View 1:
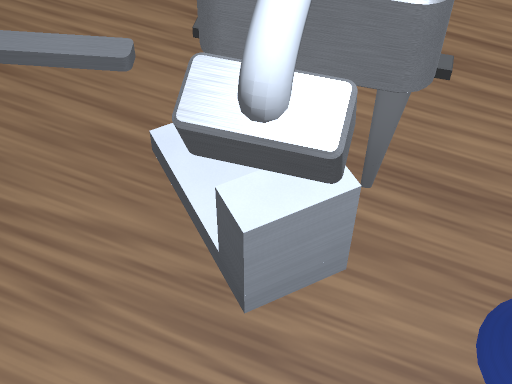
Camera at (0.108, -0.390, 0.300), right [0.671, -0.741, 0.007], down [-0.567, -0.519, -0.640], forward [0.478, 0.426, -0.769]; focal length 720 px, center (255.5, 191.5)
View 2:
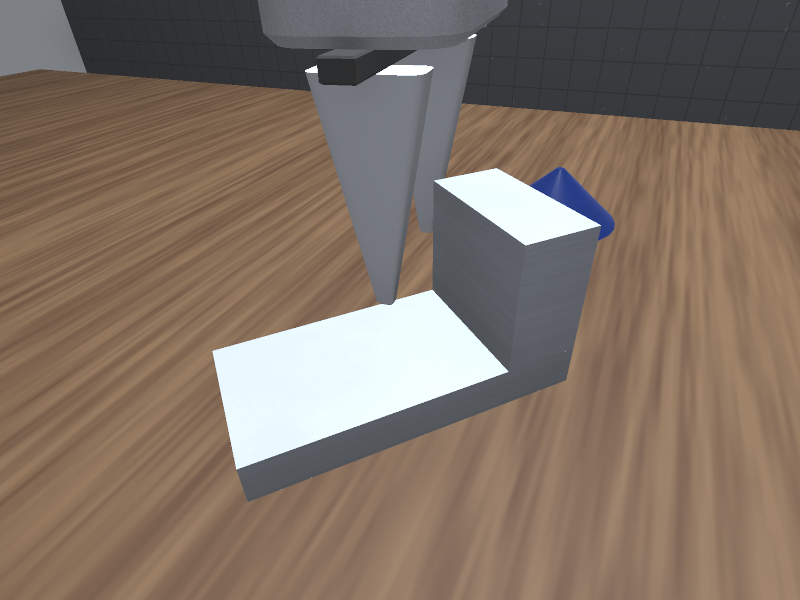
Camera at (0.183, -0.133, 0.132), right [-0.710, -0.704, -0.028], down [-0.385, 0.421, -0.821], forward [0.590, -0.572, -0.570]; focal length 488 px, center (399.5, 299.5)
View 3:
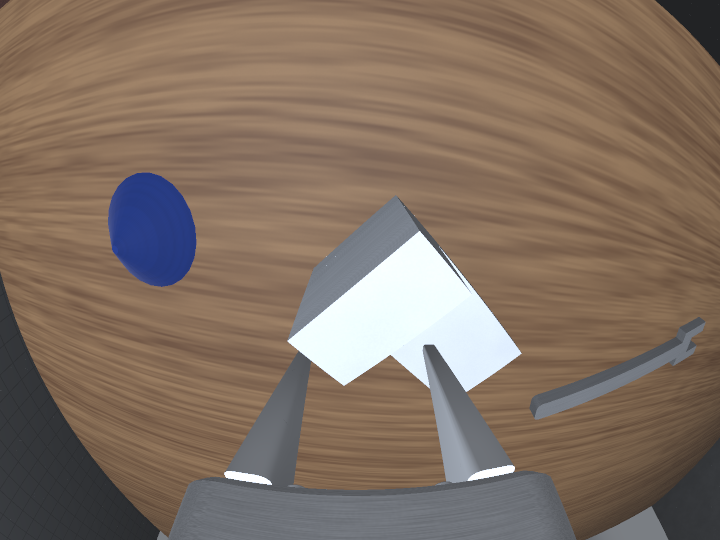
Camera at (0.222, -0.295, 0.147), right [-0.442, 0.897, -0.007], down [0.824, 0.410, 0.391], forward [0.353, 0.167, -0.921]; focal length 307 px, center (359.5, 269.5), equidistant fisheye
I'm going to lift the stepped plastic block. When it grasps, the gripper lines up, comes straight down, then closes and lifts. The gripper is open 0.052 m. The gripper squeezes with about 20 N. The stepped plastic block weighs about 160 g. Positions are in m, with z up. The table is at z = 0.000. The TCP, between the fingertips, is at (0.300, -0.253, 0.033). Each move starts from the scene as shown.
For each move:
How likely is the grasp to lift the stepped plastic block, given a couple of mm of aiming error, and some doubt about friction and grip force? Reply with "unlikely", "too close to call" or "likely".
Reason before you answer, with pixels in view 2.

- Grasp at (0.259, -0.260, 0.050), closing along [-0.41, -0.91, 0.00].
Open fingertips: (441, 268) and (576, 238)
Their height above the table: 0.050 m
Way in: clear.
The fingers overlap it by 0.014 m from their tips.
Width at the pads: 0.027 m
Once gripped, the pads press on it head-on.
Weight: about 160 g
Center of mass: (437, 323), 0.029 m horizontally from the middle of where it's gripped
The pads can hold that.
Answer: likely

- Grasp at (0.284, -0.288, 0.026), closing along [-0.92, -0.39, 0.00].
Open fingertips: (434, 249) and (554, 269)
Their height above the table: 0.026 m
Way in: clear.
The fingers overlap it by 0.038 m from their tips.
They meet a corner or a slope.
That's too steep for friction to hold.
Answer: unlikely
